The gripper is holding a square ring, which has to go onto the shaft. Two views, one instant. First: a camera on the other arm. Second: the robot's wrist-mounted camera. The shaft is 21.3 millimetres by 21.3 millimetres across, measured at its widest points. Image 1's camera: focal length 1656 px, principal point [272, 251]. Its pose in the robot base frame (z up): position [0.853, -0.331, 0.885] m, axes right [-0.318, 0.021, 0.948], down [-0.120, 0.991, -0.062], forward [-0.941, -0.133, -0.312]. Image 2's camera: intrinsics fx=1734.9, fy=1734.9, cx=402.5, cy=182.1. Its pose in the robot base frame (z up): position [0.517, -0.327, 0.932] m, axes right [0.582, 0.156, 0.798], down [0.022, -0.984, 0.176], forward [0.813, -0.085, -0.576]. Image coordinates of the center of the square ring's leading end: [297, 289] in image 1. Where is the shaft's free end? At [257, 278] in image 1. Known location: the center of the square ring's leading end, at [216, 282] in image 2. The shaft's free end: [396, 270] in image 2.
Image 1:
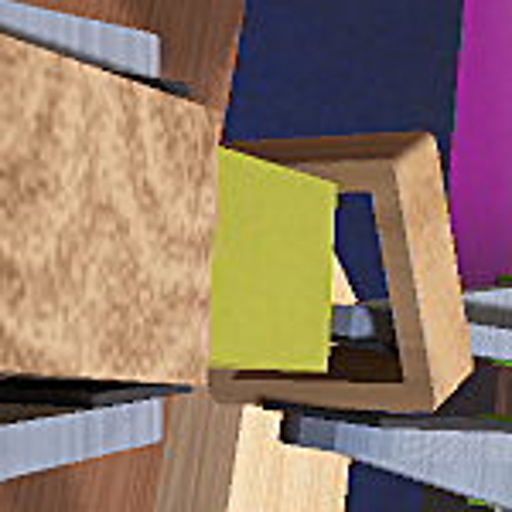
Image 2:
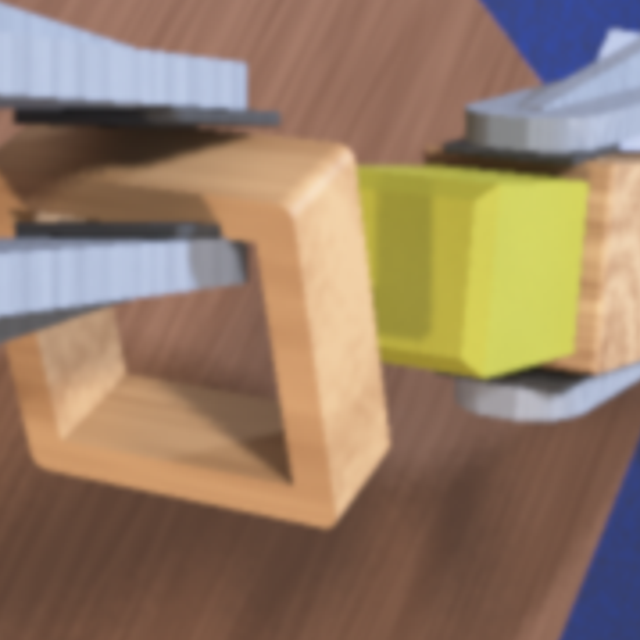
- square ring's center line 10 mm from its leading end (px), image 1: [331, 263]
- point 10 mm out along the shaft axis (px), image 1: [297, 286]
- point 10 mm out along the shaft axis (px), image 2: [354, 275]
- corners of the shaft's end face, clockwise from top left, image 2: [334, 185], [475, 200], [461, 359], [321, 337]
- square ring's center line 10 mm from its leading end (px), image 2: [164, 335]
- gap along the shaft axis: 24.9 mm
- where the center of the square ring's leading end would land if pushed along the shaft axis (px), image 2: [334, 269]
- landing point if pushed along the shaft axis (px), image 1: [200, 271]

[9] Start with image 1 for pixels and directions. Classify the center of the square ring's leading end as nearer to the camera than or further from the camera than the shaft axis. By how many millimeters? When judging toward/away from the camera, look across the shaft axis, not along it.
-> further, 7.8 mm

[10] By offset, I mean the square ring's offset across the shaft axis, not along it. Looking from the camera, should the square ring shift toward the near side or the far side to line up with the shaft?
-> Near side

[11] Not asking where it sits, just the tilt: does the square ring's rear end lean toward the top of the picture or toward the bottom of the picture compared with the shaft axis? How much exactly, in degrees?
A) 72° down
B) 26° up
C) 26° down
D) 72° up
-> B

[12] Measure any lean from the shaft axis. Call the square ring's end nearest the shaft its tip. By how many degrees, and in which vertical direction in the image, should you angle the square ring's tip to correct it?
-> 26° up

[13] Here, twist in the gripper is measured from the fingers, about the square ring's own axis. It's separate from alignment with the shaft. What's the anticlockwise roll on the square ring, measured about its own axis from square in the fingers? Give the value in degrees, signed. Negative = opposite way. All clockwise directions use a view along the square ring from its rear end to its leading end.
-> -7

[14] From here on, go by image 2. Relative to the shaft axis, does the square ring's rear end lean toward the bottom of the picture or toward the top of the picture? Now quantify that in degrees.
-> down, 26°

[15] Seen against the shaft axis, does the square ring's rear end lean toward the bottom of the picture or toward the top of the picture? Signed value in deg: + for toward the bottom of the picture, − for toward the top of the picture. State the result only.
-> 26

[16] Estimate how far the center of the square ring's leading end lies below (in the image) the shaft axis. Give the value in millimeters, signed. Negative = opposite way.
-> -0.9

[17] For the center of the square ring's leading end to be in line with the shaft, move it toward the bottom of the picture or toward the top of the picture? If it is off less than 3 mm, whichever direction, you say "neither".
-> neither
